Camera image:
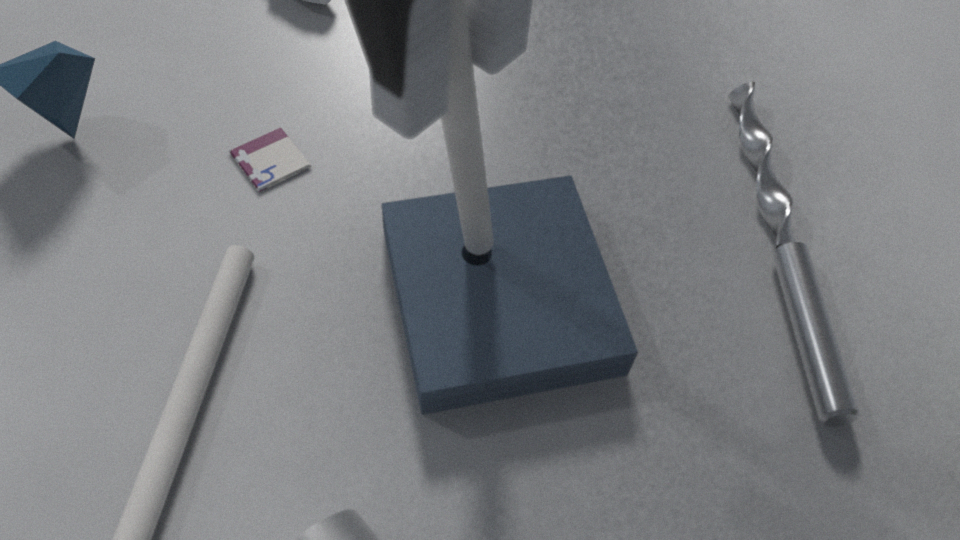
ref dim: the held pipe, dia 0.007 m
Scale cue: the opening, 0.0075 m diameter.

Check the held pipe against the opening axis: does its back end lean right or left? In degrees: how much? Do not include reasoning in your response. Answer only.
left, 6.3°
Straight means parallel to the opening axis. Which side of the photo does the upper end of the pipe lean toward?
The left.
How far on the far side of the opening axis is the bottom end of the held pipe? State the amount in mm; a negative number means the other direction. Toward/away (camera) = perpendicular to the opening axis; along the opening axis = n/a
1.1
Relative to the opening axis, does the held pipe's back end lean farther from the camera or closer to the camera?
closer
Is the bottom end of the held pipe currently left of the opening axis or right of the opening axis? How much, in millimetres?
right, 0.3 mm
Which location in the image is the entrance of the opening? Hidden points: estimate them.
[476, 253]
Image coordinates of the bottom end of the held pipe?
[479, 241]
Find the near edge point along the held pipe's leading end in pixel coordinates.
[478, 254]
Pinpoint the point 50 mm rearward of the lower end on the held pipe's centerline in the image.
[460, 120]
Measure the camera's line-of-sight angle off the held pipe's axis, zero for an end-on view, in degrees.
27.1°
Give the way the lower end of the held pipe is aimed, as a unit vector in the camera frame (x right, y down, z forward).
[0.07, 0.42, 0.91]
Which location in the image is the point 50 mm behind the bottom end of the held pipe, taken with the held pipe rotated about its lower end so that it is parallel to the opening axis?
[492, 87]
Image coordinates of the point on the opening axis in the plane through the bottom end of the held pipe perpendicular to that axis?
[477, 245]
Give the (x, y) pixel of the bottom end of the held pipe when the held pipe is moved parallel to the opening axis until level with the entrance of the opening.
[478, 249]
